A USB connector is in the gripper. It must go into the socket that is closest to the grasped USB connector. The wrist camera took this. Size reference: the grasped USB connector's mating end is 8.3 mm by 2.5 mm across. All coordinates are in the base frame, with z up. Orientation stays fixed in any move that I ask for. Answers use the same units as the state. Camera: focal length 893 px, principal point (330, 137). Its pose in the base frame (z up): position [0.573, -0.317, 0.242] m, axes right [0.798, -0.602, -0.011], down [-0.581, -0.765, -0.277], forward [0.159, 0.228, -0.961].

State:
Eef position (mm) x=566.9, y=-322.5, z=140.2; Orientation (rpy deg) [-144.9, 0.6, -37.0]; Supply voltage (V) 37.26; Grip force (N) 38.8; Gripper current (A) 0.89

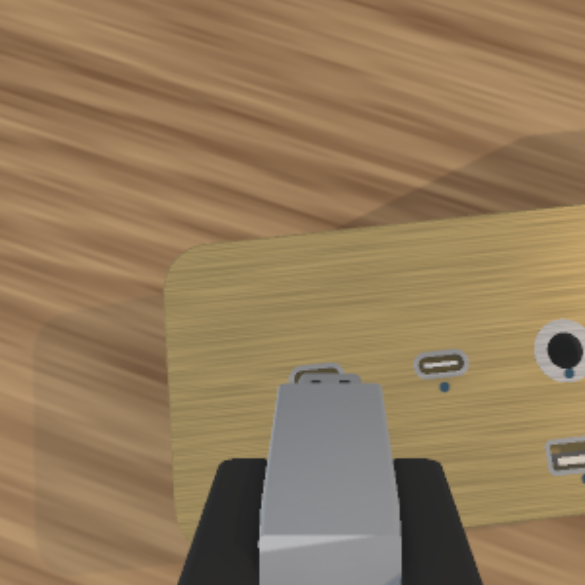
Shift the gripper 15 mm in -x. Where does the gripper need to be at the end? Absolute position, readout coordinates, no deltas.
x=551.9, y=-322.5, z=140.2

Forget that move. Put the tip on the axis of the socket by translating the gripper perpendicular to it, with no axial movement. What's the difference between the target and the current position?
x=-1.7, y=3.3, z=0.0
